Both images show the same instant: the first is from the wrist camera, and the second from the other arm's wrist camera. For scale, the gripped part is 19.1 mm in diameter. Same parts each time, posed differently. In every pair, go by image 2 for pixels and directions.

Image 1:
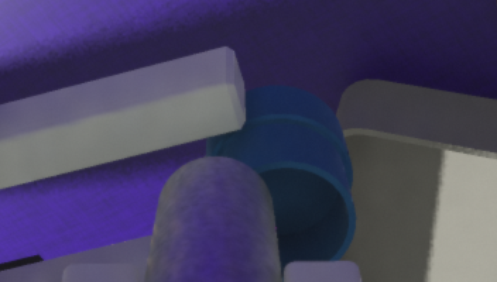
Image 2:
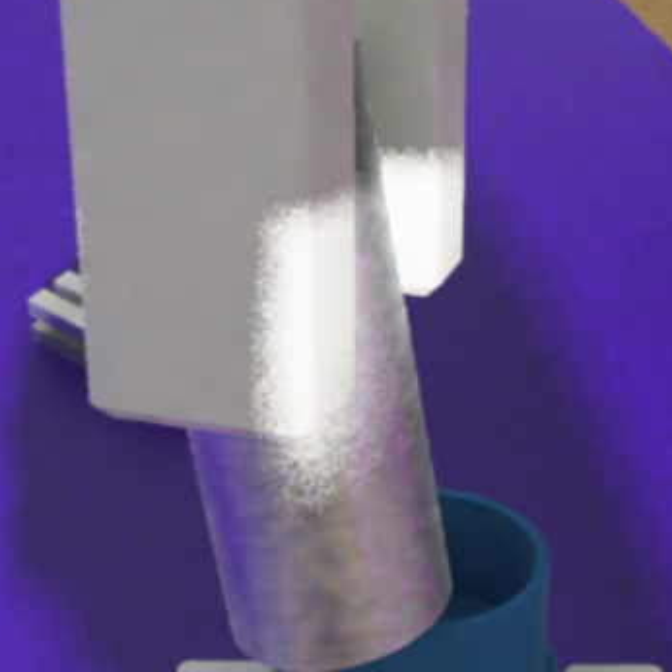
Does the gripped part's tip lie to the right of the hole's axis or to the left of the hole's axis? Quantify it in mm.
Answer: left, 7.3 mm

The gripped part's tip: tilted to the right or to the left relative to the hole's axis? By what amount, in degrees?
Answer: right, 9°

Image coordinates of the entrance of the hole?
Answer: [423, 552]

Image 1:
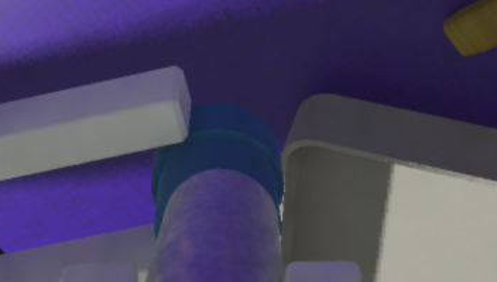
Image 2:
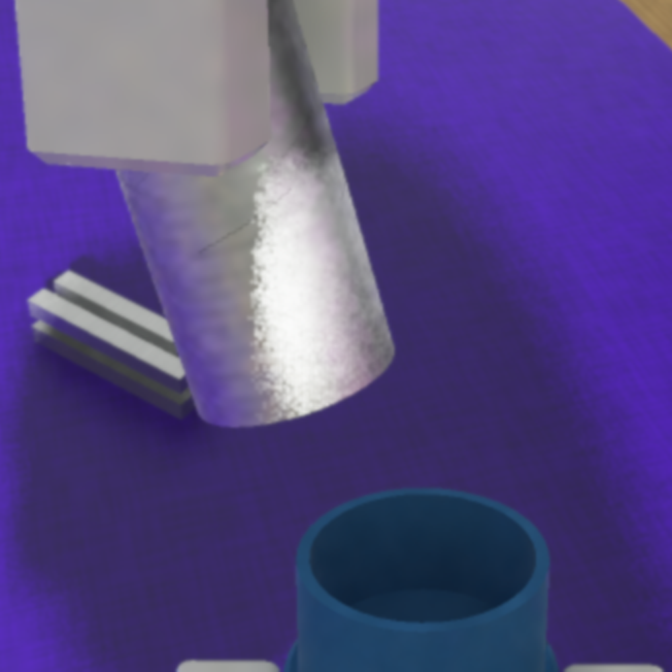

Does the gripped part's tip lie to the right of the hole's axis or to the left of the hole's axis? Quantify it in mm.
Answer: left, 11.9 mm

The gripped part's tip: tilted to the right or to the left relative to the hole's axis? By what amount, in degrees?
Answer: right, 15°

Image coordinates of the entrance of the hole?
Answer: [423, 552]
